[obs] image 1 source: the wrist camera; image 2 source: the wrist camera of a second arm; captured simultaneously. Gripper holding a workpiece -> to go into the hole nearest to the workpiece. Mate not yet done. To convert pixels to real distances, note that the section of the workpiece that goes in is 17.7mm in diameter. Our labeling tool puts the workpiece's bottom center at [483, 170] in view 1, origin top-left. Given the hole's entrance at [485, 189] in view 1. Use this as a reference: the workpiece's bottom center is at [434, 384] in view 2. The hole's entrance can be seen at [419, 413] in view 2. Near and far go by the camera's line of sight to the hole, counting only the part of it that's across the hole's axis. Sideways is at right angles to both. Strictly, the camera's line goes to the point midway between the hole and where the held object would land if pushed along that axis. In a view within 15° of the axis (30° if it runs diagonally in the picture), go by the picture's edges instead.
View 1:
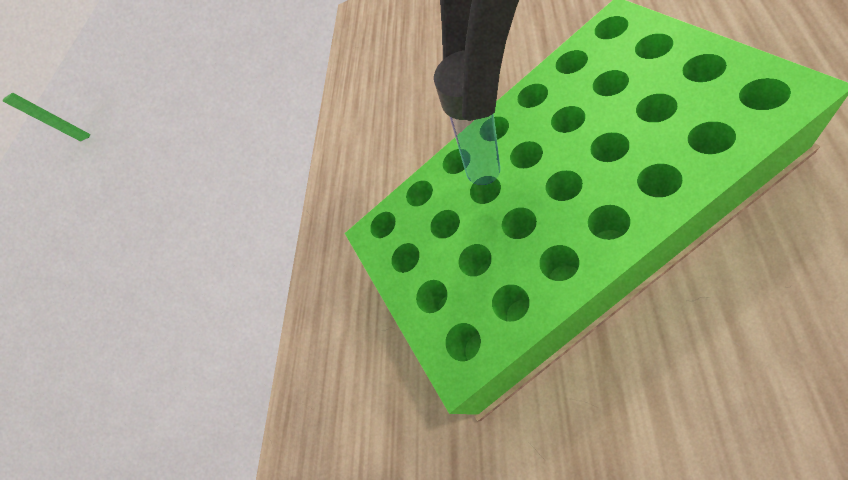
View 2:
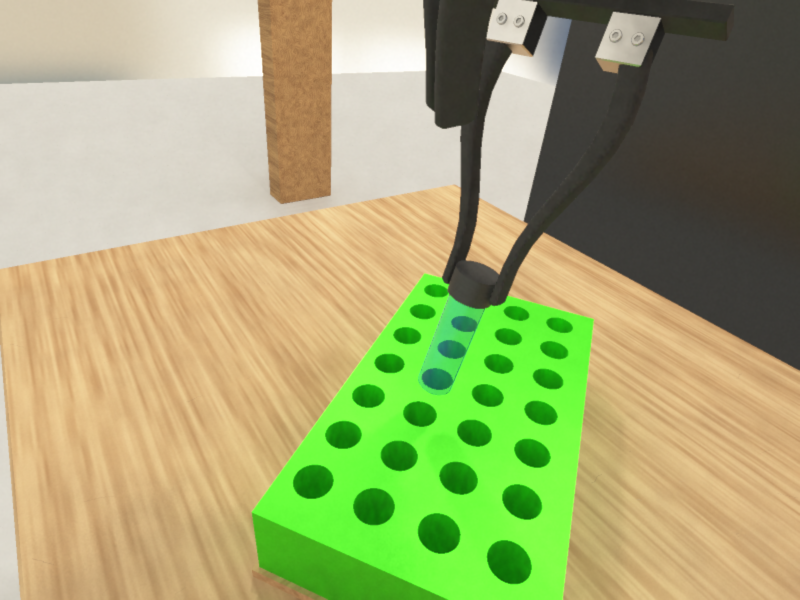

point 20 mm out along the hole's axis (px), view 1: [474, 170]
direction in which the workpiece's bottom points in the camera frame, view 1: [0.23, 0.37, 0.90]
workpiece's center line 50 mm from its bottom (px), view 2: [466, 303]
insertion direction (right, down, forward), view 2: [-0.08, 0.83, 0.55]
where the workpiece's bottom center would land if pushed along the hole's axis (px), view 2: [429, 412]
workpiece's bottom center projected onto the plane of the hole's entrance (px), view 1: [493, 190]
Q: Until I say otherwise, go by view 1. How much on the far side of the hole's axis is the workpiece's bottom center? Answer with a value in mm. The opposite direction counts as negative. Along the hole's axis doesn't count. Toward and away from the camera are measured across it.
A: -3.5
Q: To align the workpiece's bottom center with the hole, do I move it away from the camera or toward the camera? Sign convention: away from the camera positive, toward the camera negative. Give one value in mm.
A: 3.5
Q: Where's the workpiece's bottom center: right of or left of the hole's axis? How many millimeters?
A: right, 4.0 mm
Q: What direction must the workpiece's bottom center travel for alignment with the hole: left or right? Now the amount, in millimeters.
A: left, 4.0 mm
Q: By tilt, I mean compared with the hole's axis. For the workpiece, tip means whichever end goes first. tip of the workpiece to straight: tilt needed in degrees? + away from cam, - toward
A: -7°
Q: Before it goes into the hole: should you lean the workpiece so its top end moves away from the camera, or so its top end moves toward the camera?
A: away
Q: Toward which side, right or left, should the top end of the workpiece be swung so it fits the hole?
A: left
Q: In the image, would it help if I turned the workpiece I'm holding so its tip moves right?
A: Yes
